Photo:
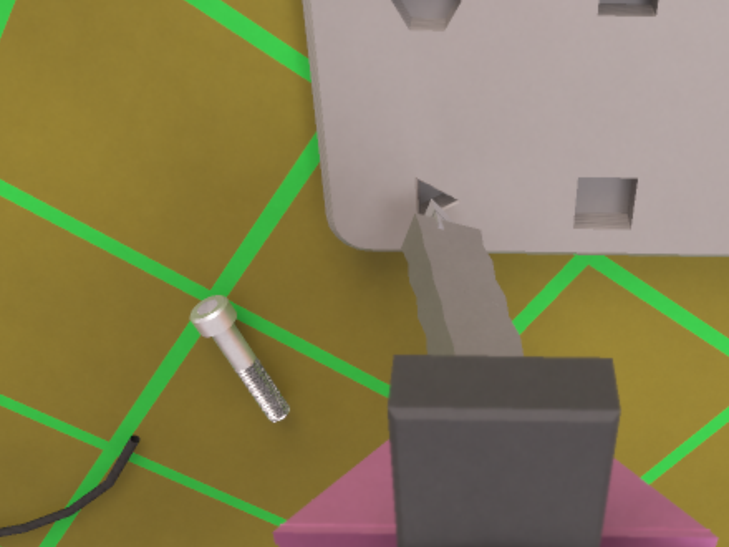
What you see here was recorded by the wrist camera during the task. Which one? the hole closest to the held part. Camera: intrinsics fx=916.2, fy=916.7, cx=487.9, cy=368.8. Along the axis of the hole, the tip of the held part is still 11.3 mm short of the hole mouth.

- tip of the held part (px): (435, 220)
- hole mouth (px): (431, 201)
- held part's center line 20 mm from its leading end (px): (454, 284)
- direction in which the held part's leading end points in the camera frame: [-0.20, -0.65, 0.74]
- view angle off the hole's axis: 30.3°
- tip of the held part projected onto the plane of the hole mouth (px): (438, 189)
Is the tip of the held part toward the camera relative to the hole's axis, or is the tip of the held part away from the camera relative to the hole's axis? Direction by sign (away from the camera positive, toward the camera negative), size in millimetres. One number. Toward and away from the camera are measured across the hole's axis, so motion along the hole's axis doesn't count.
-2.7
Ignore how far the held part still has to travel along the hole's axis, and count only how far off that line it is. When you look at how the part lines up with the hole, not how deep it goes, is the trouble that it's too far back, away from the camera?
No
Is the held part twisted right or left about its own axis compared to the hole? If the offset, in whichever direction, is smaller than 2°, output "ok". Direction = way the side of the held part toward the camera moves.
right
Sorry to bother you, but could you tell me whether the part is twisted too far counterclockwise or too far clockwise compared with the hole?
Clockwise
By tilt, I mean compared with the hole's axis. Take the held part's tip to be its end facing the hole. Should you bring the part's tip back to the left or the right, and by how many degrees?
The right, 11.7°
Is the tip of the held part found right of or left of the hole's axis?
right
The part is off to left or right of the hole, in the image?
Right
